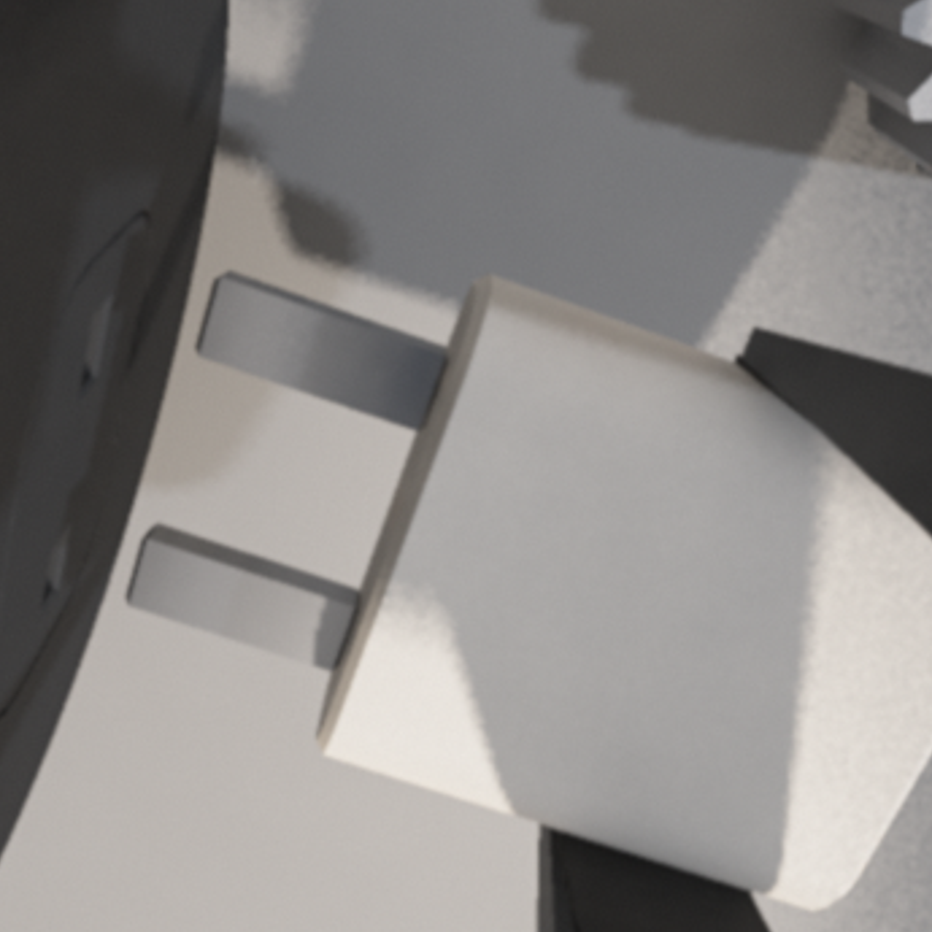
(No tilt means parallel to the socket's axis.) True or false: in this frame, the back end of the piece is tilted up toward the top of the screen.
False
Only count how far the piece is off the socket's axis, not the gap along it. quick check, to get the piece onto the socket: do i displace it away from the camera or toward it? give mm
away from the camera, 4.5 mm
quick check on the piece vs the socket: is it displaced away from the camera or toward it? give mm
toward the camera, 4.5 mm
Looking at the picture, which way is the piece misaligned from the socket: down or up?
Up
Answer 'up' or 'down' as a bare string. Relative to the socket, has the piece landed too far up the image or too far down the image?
up
